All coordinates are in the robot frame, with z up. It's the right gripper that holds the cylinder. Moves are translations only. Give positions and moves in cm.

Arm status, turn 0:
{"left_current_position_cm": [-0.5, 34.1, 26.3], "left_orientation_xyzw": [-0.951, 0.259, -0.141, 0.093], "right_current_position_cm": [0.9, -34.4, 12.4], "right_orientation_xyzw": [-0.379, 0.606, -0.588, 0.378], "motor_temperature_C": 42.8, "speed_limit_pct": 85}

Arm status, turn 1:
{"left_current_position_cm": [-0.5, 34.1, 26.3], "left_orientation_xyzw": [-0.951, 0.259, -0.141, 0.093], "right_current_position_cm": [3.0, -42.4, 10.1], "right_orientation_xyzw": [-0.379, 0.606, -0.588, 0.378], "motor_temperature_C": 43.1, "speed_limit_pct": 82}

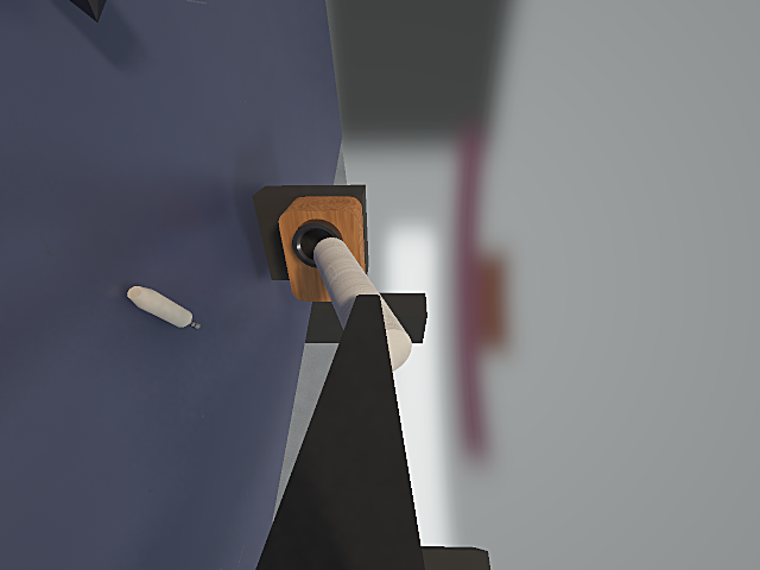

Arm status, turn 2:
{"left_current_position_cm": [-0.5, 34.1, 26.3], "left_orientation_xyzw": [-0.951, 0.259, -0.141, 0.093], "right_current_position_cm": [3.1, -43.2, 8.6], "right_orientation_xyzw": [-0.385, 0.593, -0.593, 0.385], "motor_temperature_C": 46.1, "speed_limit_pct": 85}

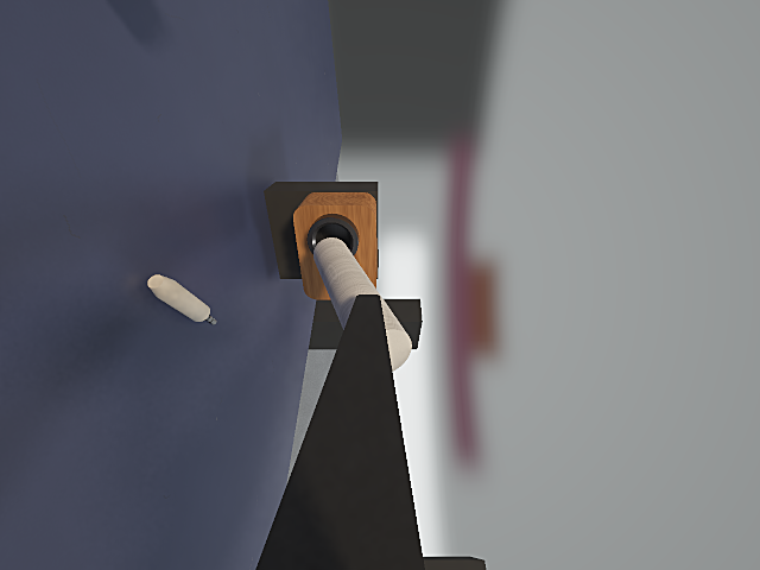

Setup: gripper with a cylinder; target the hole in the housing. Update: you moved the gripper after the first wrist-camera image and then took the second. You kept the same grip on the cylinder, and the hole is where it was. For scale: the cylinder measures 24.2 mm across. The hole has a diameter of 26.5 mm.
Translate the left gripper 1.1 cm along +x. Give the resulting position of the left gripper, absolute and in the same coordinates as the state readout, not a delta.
[0.6, 34.1, 26.3]
